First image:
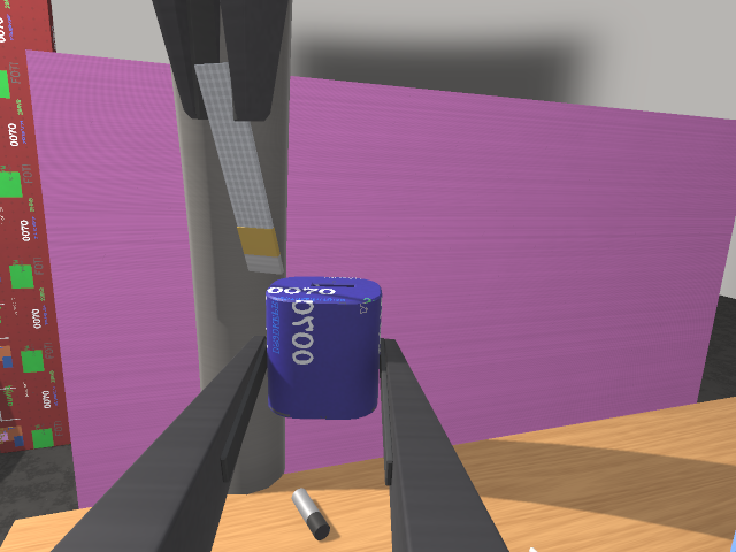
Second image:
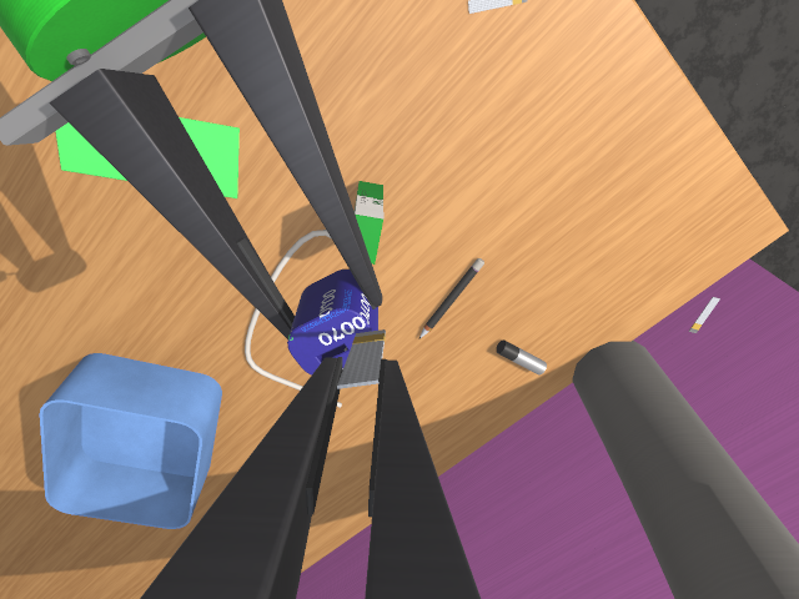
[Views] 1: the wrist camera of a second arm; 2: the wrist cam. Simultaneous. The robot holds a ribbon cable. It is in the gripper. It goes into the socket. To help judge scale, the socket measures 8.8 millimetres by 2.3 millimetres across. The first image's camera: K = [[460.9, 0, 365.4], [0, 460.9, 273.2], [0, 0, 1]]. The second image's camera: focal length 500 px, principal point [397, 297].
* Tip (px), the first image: [266, 271]
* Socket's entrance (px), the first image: [333, 284]
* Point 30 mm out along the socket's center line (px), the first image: [335, 136]
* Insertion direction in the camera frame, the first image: [-0.03, 0.97, 0.24]
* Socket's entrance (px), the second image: [332, 353]
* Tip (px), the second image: [370, 333]
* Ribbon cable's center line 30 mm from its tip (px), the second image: [361, 369]
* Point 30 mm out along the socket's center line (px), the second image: [319, 433]
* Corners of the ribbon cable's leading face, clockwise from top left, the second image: [356, 333], [385, 329], [385, 333], [356, 337]
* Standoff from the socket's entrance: 3 mm
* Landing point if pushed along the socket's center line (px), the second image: [371, 327]
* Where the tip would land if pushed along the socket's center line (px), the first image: [266, 286]

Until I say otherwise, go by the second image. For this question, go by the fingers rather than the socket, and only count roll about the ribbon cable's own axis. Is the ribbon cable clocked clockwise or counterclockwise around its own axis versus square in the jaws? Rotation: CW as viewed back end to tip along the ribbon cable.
Counterclockwise

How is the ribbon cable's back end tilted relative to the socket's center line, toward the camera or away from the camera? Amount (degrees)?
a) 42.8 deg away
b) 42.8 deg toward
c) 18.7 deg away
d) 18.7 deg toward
d

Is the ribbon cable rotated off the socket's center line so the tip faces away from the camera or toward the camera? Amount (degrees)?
Away, 18.7 deg

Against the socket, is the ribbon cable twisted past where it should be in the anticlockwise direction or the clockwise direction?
clockwise

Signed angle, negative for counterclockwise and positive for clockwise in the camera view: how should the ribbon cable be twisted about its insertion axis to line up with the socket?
-20.1°

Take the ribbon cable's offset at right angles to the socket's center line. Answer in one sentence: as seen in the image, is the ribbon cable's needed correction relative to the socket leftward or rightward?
Its needed correction is leftward.

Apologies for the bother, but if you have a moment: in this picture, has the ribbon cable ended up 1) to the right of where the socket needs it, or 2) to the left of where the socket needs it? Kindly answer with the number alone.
1

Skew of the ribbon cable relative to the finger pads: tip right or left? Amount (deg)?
0.0 deg

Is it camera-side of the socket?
Yes.

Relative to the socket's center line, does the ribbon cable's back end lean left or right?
Left

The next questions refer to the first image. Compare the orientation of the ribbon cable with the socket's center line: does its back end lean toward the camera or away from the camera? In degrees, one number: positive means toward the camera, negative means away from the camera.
16.7

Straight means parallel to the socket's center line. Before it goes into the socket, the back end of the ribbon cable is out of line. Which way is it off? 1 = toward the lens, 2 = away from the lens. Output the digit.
1
